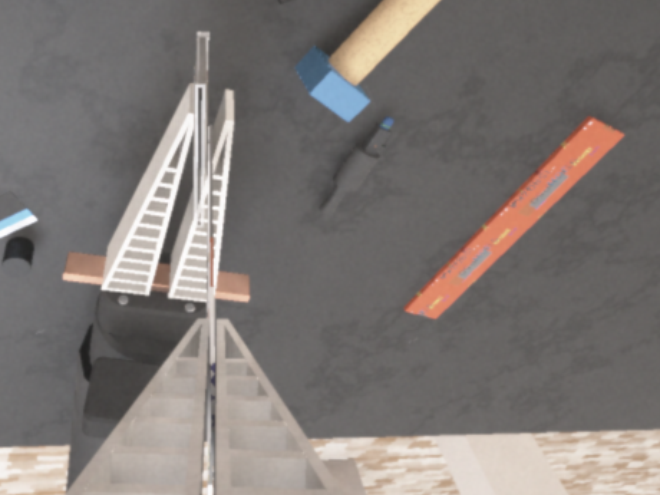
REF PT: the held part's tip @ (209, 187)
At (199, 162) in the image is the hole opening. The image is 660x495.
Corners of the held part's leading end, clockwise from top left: (209, 128), (212, 128), (209, 236), (206, 236)
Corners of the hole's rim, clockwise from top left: (197, 90), (202, 91), (200, 222), (197, 222)
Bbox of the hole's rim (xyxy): [197, 90, 202, 222]
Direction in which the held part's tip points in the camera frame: [-0.01, -0.73, 0.68]
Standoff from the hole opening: 4 mm
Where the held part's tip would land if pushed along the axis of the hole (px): (209, 179)
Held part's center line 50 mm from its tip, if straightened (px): (206, 309)
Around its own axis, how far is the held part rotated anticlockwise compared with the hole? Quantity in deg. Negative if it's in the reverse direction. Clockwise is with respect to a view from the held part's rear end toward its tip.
0
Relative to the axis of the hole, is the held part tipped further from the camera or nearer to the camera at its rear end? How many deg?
Further, 9 degrees
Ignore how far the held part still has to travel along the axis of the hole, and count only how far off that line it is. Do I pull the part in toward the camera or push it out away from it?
Pull it in toward the camera, 7 mm.
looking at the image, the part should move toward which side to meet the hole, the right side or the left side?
the left side
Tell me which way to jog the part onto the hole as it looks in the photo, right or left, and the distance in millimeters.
Left, 3 millimeters
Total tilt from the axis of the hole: 9 degrees
